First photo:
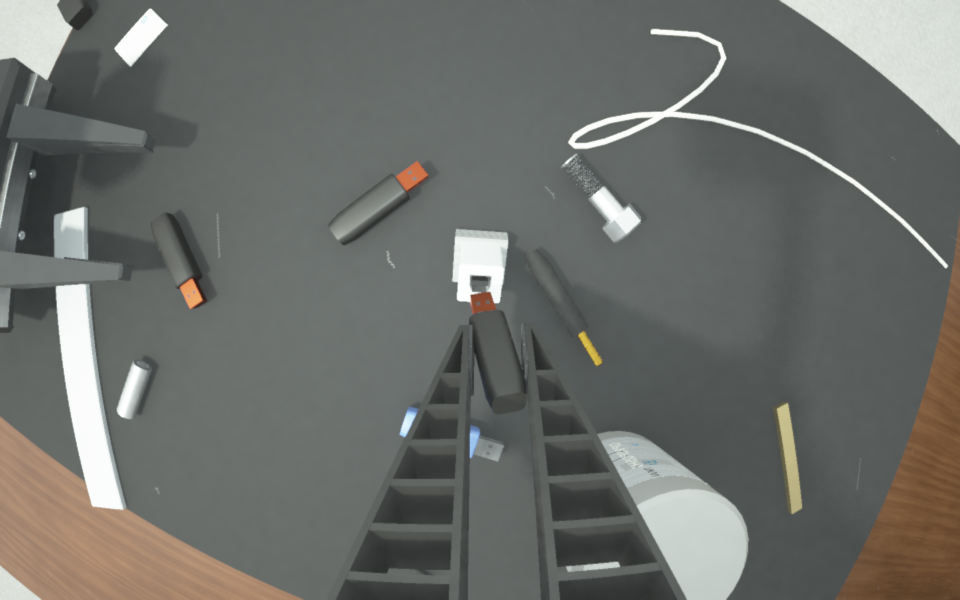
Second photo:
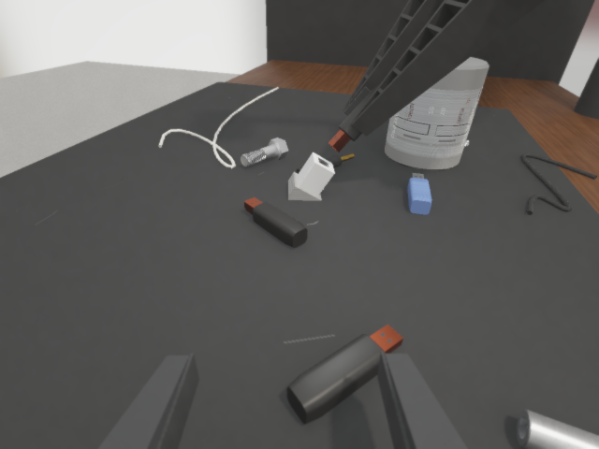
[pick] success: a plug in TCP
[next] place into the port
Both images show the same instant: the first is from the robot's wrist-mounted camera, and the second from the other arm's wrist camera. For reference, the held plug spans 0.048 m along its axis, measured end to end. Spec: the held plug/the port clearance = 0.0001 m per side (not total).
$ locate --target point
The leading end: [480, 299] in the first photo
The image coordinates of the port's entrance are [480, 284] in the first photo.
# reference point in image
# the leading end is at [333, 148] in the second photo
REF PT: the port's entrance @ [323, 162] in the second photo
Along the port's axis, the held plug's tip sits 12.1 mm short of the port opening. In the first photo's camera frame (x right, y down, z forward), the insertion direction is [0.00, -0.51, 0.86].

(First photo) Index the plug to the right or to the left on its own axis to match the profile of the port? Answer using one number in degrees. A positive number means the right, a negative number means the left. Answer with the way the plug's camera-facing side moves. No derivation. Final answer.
7
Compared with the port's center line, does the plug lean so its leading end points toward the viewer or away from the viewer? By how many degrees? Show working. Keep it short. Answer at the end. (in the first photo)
Leading end at [480, 299]
30 mm back along its center line: [497, 360]
If it were straight, that would be at [480, 346]
The difference has a component of 16.4 px away from the viewer
At about 2.42 px/mm, that's 16.4 / 2.42 = 6.8 mm
Its rear end leans asin(6.8 / 30) = 13° that way, so its leading end points toward the viewer
Answer: 13° toward
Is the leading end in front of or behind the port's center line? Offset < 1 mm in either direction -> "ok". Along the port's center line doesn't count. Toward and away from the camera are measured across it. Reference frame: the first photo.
ok
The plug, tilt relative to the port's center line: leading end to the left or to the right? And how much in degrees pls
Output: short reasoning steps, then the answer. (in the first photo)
Leading end at [480, 299]
30 mm back along its center line: [497, 360]
If it were straight, that would be at [480, 346]
The difference has a component of 16.6 px to the right
At about 3.02 px/mm, that's 16.6 / 3.02 = 5.5 mm
Its rear end leans asin(5.5 / 30) = 11° that way, so its leading end points to the left
Answer: 11° left
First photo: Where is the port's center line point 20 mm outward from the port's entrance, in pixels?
[480, 310]
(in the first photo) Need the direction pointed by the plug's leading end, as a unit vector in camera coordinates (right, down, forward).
[-0.19, -0.68, 0.71]
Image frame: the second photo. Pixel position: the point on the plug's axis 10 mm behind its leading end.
[344, 136]
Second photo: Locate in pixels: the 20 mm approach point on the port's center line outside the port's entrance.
[340, 138]
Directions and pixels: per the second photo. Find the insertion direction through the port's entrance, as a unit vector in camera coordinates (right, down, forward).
[-0.52, 0.72, 0.46]
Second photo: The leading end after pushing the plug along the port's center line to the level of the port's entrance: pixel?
[323, 162]
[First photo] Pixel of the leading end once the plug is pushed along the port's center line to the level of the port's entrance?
[480, 283]
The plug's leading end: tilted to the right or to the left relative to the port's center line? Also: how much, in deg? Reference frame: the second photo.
8° left
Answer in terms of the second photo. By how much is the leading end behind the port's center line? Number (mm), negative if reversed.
0.0
